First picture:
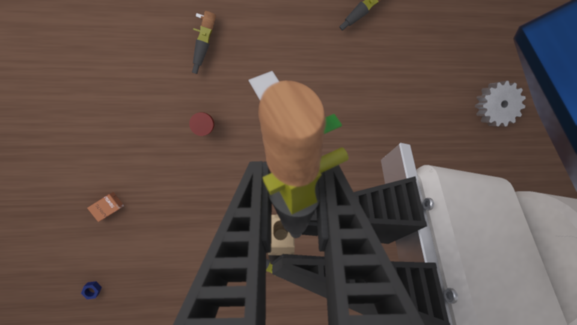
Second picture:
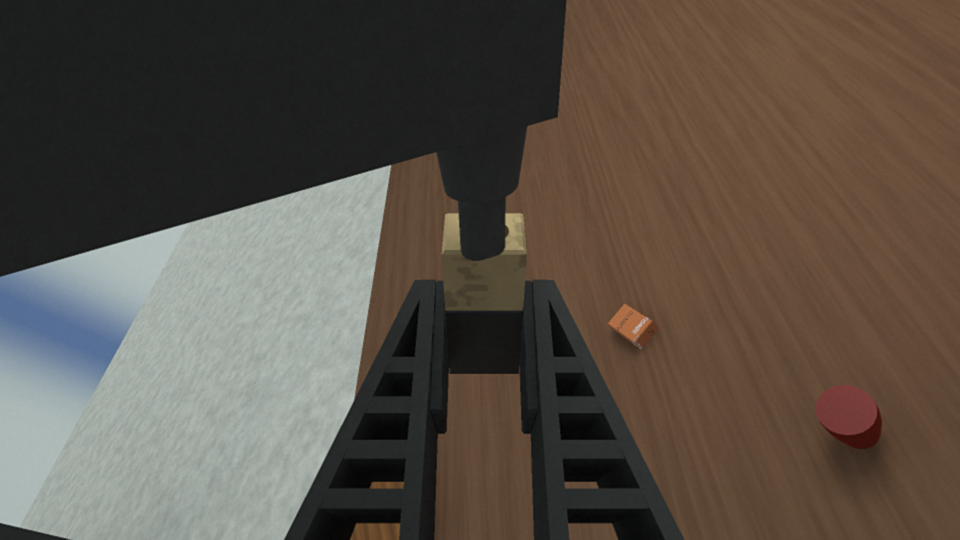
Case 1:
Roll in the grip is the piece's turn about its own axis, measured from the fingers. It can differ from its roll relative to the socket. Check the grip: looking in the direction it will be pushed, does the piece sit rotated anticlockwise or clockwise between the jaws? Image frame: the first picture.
It sits rotated anticlockwise between the jaws.
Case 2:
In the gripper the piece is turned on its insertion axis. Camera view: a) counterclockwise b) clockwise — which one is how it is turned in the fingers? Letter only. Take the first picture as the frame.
a
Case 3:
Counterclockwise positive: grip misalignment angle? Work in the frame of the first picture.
+25.5°
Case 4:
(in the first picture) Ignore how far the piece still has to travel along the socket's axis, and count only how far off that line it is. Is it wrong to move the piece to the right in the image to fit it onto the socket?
Yes
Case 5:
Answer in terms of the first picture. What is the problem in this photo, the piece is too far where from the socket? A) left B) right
B
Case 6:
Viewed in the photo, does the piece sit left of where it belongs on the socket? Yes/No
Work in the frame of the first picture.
No
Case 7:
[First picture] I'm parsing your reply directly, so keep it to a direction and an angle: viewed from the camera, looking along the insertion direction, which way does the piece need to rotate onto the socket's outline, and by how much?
clockwise 25.5°
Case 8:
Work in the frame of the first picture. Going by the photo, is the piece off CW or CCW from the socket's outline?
It's off 25.5° CCW.
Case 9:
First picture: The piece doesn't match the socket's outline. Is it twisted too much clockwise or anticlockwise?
anticlockwise
